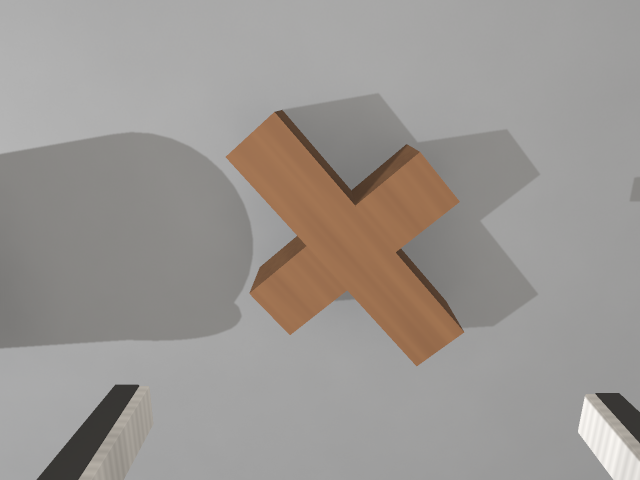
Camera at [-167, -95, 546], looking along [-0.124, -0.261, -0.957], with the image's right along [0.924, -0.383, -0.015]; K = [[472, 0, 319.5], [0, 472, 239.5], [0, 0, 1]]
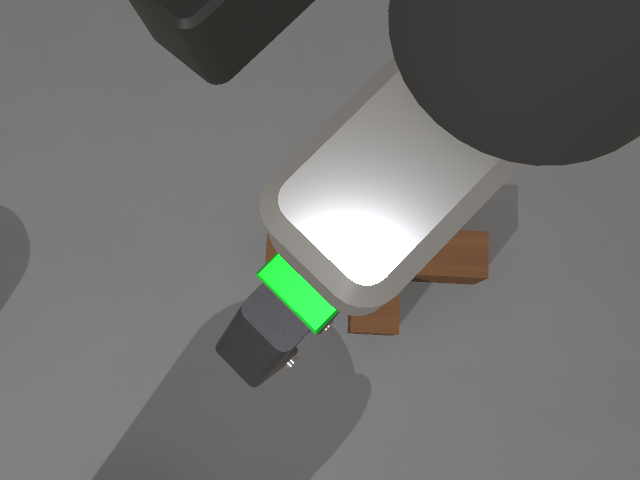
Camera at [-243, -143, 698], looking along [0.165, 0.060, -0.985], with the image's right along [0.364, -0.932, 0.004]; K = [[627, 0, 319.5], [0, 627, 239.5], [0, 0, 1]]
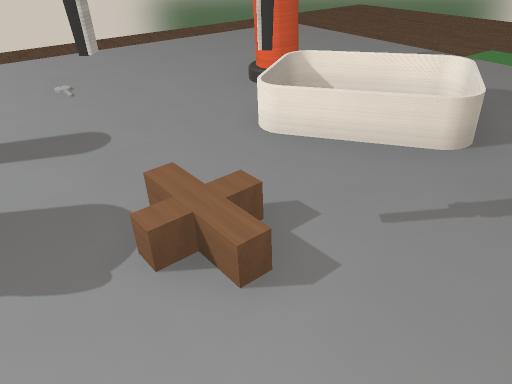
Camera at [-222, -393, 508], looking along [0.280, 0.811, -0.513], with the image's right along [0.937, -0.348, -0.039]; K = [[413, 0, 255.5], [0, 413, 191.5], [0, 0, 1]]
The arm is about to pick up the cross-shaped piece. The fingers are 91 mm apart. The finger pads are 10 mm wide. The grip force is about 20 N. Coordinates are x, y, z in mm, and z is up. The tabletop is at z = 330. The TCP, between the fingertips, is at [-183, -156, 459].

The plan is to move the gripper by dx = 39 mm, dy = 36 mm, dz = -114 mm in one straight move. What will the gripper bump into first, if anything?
The cross-shaped piece

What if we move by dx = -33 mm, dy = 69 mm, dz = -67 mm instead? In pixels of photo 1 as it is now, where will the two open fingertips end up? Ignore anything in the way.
[34, 136] and [317, 139]

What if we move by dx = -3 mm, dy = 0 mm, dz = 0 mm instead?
[141, 408] and [568, 416]
